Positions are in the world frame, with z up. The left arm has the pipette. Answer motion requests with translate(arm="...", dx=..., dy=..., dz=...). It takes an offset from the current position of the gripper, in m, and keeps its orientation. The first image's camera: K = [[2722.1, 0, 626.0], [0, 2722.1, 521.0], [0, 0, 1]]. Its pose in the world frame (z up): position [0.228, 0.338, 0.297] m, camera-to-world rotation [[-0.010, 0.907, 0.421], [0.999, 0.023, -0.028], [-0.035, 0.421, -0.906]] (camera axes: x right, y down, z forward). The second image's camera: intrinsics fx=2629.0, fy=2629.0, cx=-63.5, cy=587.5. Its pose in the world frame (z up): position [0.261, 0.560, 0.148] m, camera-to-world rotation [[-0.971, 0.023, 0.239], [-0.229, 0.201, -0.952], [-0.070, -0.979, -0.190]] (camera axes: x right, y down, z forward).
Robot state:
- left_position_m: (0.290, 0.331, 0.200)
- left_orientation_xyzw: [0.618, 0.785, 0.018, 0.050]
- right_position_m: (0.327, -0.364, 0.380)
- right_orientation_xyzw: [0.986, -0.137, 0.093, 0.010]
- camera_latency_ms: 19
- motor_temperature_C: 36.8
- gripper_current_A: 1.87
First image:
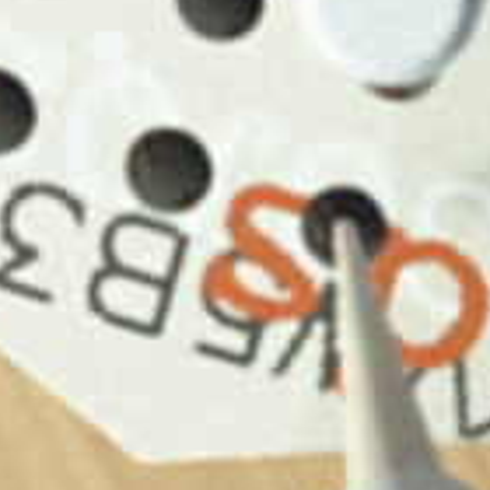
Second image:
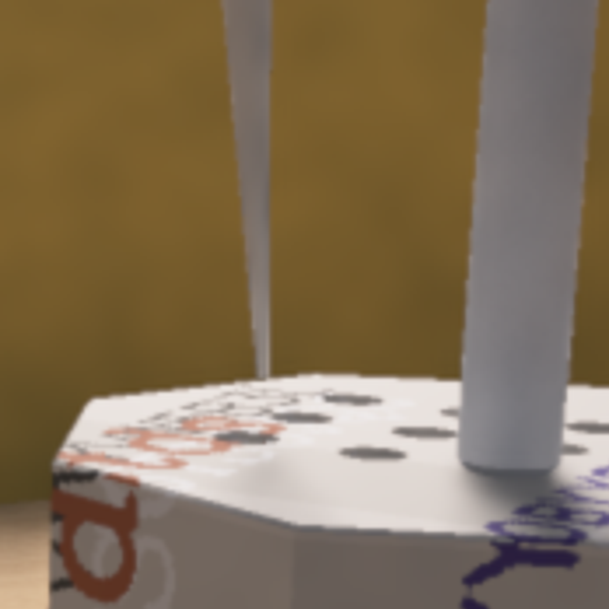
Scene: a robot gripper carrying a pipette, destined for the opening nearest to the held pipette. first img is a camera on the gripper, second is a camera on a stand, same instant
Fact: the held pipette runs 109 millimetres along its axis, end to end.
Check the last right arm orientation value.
[0.986, -0.137, 0.093, 0.010]
